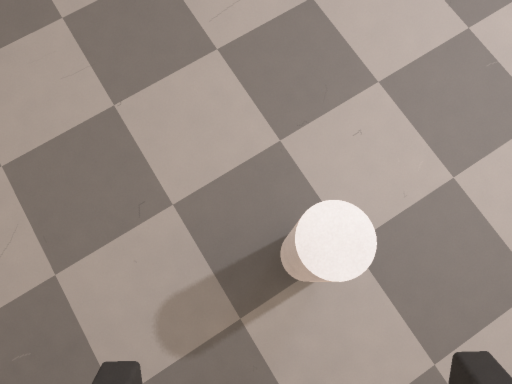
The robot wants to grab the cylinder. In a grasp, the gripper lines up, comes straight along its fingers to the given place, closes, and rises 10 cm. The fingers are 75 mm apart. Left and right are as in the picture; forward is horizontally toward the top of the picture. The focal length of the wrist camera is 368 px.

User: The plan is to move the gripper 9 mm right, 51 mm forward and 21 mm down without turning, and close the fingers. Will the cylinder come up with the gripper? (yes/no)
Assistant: yes

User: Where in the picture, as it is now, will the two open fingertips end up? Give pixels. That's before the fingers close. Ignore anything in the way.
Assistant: (200, 200) and (423, 195)

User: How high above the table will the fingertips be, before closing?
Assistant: 47 mm
